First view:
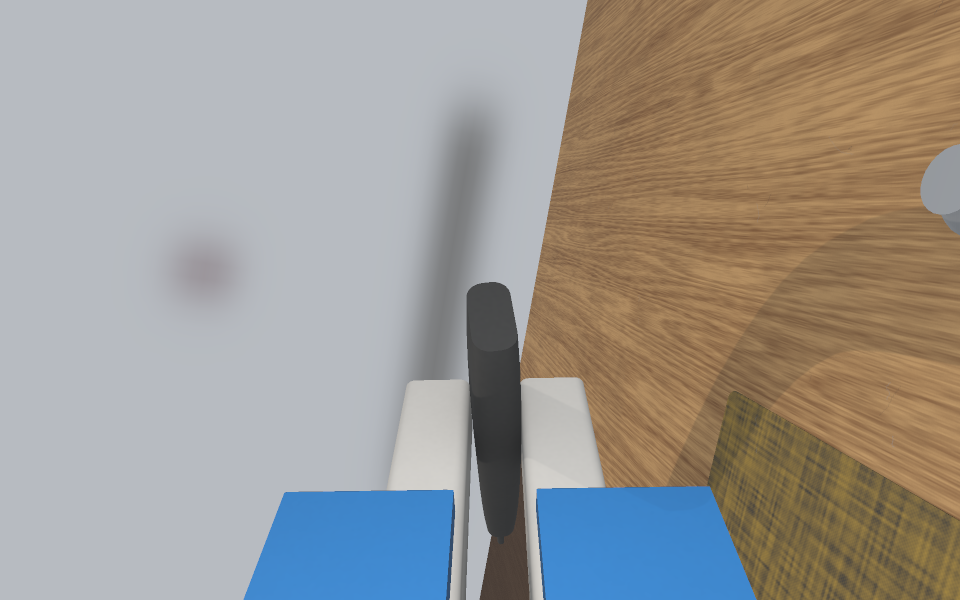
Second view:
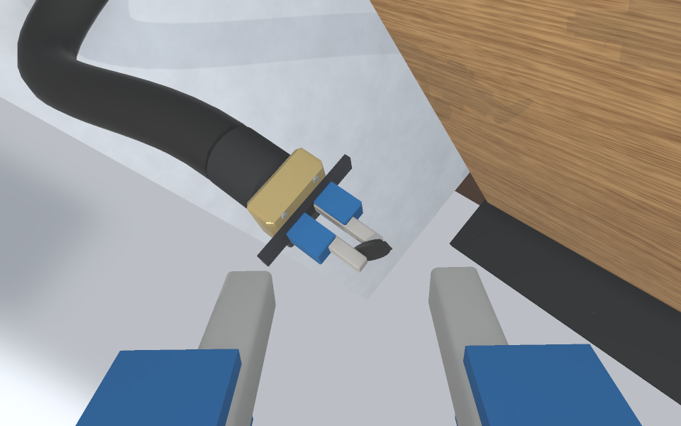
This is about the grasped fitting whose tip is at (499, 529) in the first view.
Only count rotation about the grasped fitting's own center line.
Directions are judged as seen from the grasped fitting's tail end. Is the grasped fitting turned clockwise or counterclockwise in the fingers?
counterclockwise

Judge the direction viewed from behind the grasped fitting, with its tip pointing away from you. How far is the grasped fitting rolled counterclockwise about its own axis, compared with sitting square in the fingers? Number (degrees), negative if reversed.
6

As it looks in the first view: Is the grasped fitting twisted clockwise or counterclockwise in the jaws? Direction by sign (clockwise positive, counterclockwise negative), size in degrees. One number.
-6

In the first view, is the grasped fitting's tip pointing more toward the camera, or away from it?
away

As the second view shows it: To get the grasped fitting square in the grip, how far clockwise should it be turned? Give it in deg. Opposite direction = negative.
-6
